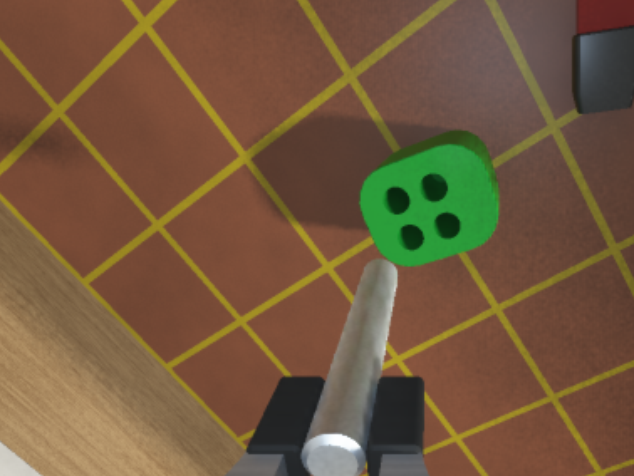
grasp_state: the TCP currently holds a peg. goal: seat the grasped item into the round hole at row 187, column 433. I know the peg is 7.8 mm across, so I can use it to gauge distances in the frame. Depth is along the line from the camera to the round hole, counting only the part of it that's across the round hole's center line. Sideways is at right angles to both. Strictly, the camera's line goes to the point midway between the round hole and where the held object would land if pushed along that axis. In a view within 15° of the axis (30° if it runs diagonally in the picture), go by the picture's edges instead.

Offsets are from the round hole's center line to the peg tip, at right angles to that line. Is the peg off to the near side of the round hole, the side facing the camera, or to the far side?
far
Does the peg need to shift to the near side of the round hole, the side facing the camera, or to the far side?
near
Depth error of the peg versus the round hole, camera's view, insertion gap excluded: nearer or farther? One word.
farther
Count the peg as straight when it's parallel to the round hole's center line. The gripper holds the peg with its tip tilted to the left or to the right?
The tip is tilted to the left.
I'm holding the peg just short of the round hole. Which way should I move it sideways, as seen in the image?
Right.
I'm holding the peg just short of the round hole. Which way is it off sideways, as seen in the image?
Left.
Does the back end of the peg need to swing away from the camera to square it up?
Yes
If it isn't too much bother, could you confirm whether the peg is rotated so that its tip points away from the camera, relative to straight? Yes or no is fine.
Yes
